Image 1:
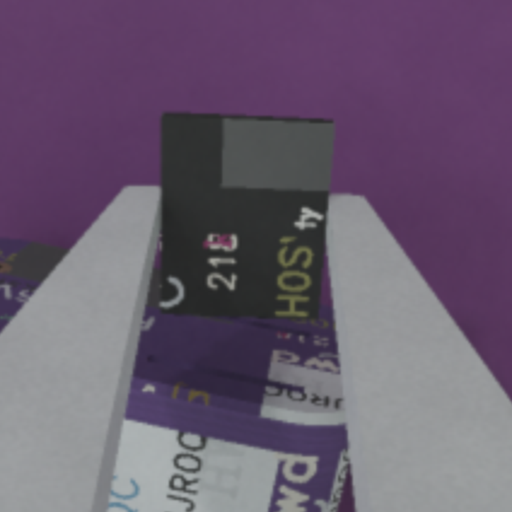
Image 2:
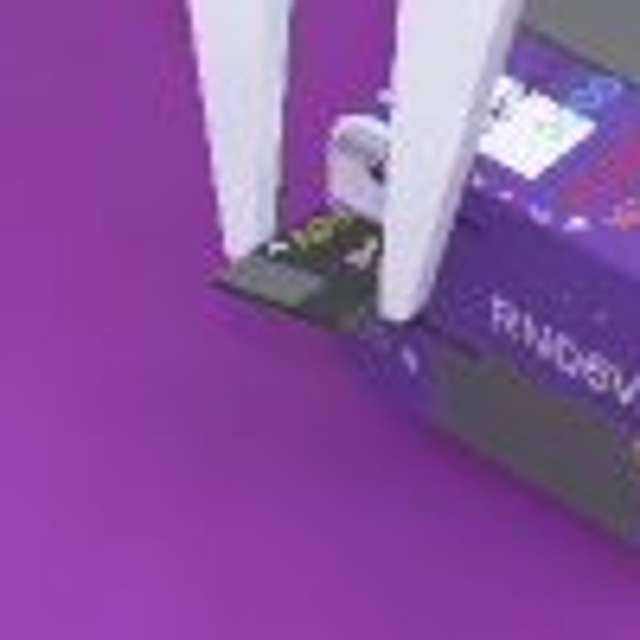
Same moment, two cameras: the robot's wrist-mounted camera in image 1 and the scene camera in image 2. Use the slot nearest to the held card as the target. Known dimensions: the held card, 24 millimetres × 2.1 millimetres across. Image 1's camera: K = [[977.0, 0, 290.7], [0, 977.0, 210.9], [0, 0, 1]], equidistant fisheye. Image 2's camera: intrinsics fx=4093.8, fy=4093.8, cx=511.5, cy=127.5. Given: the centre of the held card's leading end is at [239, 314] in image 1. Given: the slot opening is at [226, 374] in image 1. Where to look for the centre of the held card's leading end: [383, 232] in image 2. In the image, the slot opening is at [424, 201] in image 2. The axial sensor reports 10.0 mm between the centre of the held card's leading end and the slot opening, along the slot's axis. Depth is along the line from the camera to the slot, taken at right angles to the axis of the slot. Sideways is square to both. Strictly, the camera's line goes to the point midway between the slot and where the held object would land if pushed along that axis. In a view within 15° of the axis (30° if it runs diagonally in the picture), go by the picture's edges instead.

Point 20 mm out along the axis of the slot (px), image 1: [250, 251]
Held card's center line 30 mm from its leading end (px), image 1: [247, 130]
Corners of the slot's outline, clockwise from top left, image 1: [150, 354], [305, 387], [304, 394], [146, 360]
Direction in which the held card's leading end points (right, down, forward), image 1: [-0.06, 0.90, 0.44]
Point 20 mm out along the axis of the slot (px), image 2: [344, 264]
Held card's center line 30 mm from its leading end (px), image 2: [281, 299]
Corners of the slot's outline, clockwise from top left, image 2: [366, 161], [482, 227], [482, 240], [366, 175]
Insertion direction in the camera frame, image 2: [0.63, -0.50, 0.59]
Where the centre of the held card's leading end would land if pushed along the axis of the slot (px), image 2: [423, 201]
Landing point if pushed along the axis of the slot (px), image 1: [228, 374]
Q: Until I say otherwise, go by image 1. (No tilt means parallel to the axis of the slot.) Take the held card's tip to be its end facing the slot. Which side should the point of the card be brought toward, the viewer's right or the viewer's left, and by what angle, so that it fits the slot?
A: The viewer's left, 7°
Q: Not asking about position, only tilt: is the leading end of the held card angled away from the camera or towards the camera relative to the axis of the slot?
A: Away
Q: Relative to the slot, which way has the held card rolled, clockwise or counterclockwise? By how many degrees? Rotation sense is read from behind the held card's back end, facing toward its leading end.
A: Counterclockwise, 6 degrees
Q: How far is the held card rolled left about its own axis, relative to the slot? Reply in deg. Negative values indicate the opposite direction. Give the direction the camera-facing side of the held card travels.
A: -6
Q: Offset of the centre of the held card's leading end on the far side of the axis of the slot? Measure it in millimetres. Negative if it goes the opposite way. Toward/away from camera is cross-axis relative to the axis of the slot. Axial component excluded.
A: 0.2
